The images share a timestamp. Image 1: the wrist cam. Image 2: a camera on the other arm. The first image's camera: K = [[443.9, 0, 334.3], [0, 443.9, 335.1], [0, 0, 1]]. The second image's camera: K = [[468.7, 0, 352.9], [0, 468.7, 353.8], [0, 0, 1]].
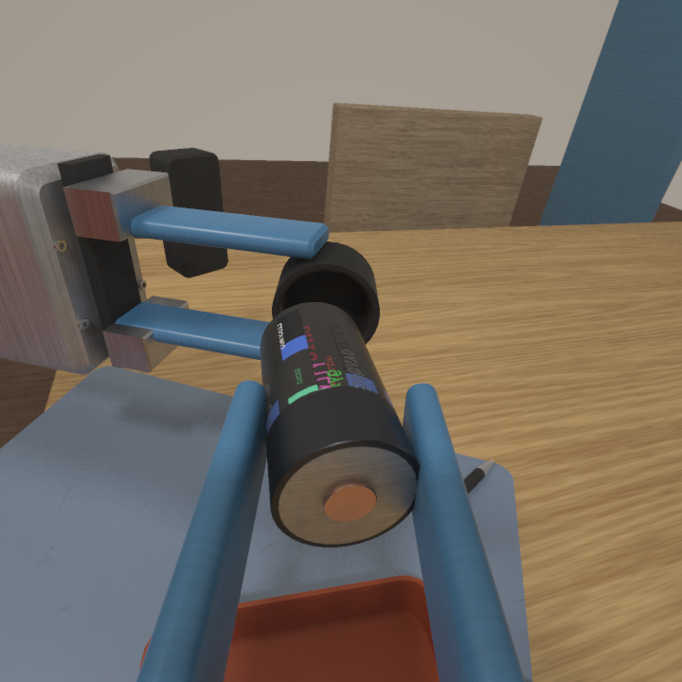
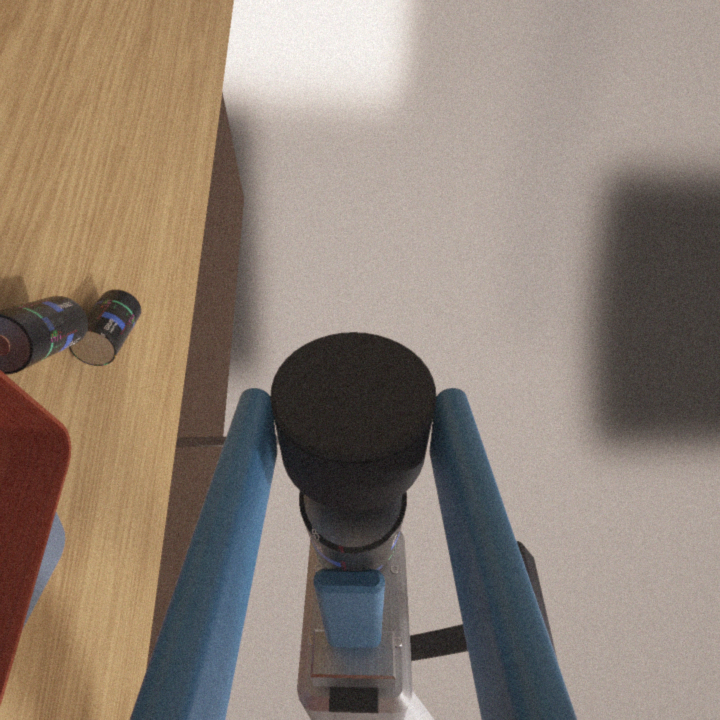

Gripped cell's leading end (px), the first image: (311, 346)
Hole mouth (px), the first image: (325, 314)
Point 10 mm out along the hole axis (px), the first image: (324, 328)
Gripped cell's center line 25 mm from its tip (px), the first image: (322, 394)
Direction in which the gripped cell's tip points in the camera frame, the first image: [-0.18, -0.50, 0.84]
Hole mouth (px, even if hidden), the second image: (353, 442)
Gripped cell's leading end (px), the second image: (352, 495)
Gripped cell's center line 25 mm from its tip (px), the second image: (353, 517)
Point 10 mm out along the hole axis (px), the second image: (353, 462)
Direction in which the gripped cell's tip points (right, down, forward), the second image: [-0.01, -0.56, -0.83]
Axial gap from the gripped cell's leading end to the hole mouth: 21.9 mm
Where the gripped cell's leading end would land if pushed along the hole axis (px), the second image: (352, 455)
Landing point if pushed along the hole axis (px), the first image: (314, 314)
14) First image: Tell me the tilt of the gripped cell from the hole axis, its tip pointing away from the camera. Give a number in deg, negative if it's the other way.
1
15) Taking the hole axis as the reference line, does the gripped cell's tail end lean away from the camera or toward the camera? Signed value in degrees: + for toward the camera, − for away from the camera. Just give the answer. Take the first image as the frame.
1
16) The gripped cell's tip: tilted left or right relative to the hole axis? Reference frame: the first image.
Left
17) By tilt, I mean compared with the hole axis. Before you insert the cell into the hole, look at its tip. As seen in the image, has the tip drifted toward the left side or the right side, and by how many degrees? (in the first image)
The left side, 11 degrees
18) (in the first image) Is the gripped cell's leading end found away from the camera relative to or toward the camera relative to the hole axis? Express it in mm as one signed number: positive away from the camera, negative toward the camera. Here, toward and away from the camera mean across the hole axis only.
0.4
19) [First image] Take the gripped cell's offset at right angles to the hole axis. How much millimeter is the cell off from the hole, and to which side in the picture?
4.1 mm to the left
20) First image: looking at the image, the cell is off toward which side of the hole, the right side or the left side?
the left side
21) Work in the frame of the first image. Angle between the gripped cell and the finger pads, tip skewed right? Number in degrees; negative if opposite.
-11
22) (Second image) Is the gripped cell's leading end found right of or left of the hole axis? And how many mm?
0.2 mm left
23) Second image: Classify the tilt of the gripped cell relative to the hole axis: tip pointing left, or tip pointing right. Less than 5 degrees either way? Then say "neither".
neither
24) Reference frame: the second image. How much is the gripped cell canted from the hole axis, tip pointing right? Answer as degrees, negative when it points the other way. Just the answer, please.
-1
